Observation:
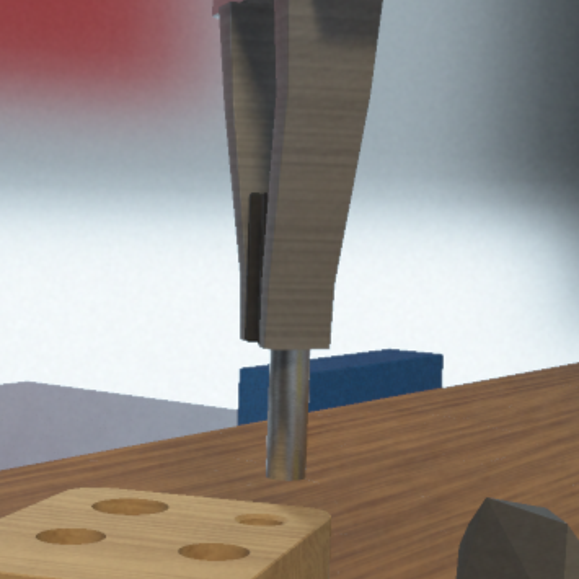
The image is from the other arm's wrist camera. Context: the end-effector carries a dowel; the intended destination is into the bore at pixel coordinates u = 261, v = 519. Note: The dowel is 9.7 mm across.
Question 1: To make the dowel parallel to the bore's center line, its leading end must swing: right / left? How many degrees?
0 degrees
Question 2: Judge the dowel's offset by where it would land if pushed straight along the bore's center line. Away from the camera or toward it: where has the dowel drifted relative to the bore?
Away from it
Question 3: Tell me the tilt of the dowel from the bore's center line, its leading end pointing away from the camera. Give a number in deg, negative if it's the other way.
0
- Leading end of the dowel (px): (285, 476)
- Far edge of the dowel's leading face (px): (285, 472)
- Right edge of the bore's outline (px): (284, 520)
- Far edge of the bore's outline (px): (261, 514)
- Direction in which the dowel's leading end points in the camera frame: [-0.03, 1.00, 0.07]
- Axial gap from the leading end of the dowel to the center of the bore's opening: 5 mm
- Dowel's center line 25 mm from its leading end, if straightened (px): (289, 373)
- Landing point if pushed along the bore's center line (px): (285, 498)
